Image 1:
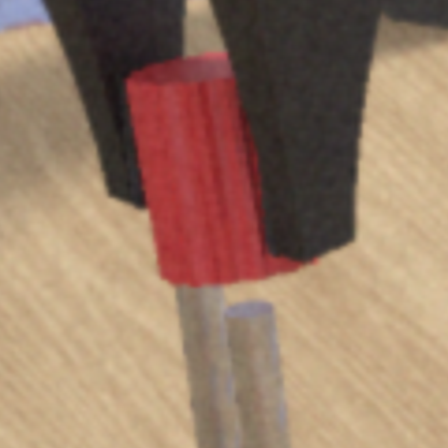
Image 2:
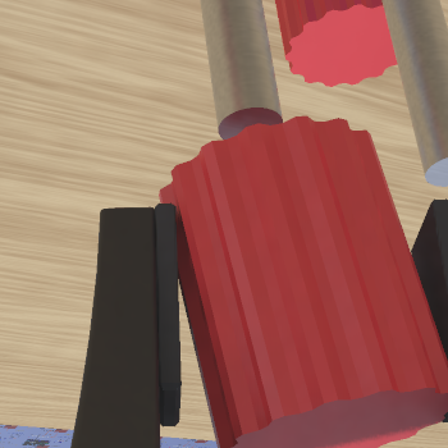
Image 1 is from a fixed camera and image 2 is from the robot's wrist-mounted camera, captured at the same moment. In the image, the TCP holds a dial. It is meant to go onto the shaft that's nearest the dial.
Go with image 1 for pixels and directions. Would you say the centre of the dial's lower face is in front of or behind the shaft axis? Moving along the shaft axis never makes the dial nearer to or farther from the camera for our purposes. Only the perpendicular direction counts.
behind
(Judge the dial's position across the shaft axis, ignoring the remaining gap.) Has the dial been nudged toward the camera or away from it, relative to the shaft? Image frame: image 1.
Away from it
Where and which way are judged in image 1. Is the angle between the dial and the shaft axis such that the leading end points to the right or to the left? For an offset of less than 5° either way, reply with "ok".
ok
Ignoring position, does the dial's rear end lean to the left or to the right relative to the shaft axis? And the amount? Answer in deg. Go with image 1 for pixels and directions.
2° left
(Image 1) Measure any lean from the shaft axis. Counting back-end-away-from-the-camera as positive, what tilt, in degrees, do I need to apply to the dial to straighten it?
-7 degrees
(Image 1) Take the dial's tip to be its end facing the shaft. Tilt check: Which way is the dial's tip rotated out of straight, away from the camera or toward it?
The tip is rotated 7° toward the camera.
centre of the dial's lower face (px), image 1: (243, 265)
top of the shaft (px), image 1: (249, 309)
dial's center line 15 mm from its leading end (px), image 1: (222, 140)
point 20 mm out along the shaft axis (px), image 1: (228, 148)
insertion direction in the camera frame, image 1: [0.07, 0.90, 0.42]
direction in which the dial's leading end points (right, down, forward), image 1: [0.12, 0.94, 0.31]
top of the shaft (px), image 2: (250, 126)
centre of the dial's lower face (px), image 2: (266, 178)
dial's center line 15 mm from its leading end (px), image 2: (310, 331)
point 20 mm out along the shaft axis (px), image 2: (281, 325)
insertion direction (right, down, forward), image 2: [-0.08, -0.87, 0.48]
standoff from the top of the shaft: 5 mm
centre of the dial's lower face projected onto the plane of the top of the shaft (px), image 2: (259, 130)
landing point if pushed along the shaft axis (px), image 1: (249, 306)
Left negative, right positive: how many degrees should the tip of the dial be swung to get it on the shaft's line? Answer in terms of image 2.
6°
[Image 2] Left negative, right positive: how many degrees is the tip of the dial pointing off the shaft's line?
-6°
